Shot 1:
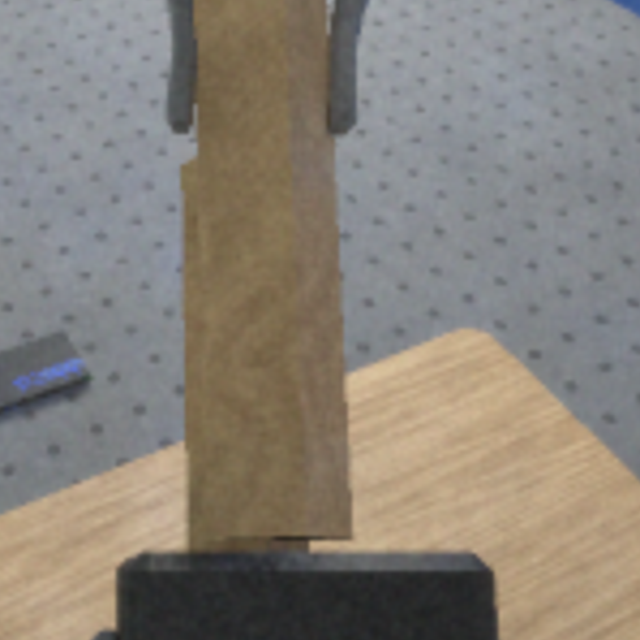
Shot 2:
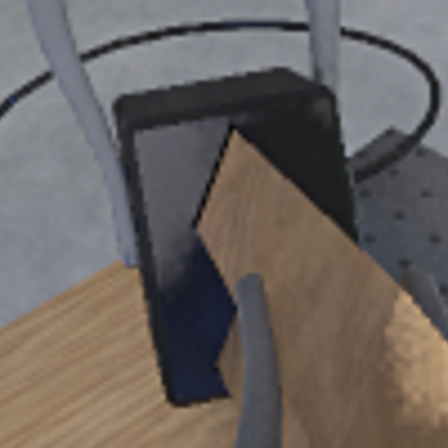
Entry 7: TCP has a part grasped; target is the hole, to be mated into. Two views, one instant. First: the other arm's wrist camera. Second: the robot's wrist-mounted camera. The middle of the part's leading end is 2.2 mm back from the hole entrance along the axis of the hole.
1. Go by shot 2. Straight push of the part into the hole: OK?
Yes. It's lined up and straight, so guide it straight in.
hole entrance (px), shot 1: (288, 554)
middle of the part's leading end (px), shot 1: (287, 538)
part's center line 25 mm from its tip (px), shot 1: (281, 369)
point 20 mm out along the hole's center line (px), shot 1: (283, 417)
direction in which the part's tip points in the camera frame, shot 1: [0.00, 0.98, -0.17]
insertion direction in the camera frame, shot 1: [0.00, 0.98, -0.18]
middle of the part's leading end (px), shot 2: (243, 189)
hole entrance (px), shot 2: (241, 185)
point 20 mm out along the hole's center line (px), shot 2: (259, 207)
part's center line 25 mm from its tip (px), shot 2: (267, 217)
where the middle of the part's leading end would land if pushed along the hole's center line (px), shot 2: (241, 187)
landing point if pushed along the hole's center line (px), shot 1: (288, 554)
